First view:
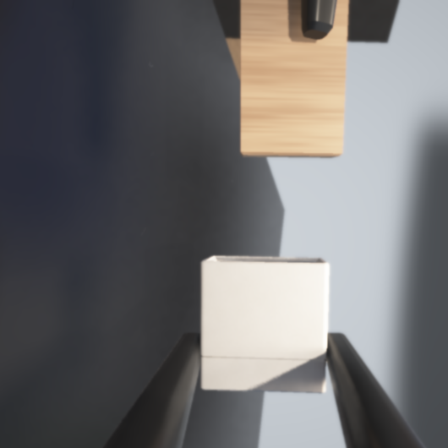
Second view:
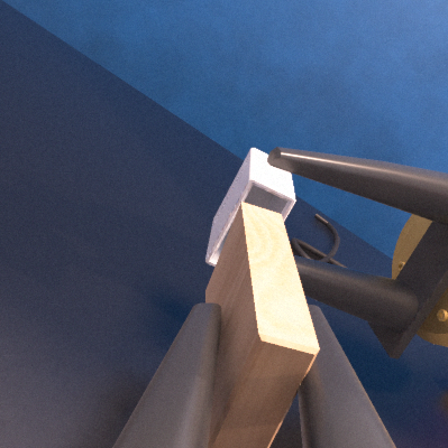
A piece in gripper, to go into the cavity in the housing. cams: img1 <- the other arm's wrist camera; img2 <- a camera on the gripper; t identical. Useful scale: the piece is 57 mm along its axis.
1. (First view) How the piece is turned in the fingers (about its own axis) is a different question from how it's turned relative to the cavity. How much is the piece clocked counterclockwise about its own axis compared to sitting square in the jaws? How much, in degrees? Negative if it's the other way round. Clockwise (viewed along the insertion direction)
-20.3
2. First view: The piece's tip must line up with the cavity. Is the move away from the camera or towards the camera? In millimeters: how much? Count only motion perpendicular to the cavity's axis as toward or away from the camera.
towards, 4.9 mm
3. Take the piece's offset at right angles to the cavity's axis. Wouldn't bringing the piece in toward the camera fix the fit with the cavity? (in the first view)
Yes
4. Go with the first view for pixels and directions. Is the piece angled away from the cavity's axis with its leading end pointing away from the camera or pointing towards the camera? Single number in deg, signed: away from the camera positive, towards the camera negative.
5.6
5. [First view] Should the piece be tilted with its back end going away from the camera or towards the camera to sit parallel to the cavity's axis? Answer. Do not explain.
away
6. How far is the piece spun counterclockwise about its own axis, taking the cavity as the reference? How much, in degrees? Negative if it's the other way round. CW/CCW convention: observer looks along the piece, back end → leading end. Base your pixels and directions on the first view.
6.5
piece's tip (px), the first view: (289, 156)
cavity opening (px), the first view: (265, 259)
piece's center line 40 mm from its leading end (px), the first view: (292, 14)
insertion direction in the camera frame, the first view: [-0.01, 1.00, 0.06]
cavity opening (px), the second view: (249, 231)
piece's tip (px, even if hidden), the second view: (242, 252)
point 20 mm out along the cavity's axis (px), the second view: (248, 259)
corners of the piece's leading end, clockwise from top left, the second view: (242, 203), (277, 214), (241, 297), (208, 288)
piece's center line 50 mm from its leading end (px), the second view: (256, 380)
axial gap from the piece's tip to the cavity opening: 31.0 mm
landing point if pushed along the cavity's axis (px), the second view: (245, 209)
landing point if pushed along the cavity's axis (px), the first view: (287, 258)
